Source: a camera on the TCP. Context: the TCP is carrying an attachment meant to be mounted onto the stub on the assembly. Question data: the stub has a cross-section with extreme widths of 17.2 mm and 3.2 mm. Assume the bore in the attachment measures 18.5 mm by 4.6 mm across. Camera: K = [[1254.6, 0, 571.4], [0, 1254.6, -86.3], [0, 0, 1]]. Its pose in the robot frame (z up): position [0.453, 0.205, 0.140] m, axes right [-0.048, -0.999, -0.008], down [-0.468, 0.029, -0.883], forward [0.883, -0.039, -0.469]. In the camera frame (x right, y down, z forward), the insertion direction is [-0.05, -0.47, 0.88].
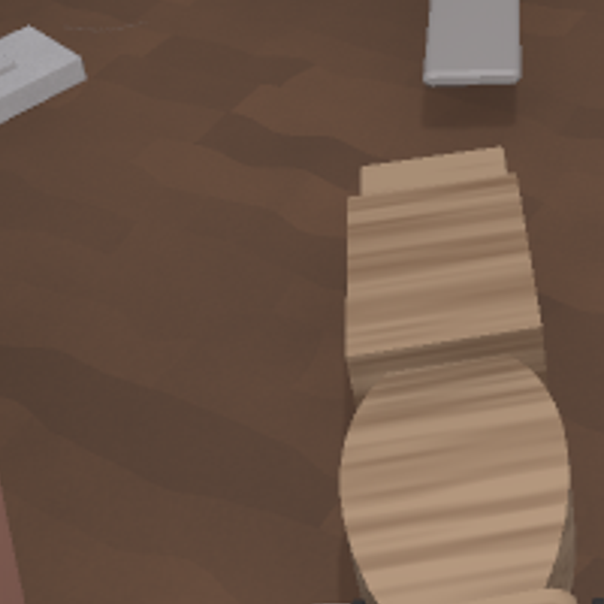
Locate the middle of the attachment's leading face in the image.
[434, 176]
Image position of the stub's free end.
[471, 80]
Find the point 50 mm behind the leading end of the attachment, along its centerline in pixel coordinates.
[455, 442]
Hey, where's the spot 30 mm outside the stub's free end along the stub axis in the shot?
[467, 193]
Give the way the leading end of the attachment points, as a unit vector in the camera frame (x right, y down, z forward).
[-0.15, -0.47, 0.87]
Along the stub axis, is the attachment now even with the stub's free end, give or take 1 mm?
No
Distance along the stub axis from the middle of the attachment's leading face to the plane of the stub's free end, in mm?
26 mm
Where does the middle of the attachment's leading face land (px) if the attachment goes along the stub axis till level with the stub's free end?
[442, 79]
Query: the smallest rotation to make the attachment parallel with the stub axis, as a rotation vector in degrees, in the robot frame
[0, 0, -6]
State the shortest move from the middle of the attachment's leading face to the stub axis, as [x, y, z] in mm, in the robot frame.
[0.0, -5.2, -0.4]
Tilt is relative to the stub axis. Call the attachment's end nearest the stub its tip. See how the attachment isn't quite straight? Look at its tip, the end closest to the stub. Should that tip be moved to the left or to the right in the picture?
Right
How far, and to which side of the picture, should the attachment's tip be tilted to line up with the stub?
5.7° to the right
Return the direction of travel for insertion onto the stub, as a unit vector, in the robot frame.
[1.00, 0.00, 0.00]
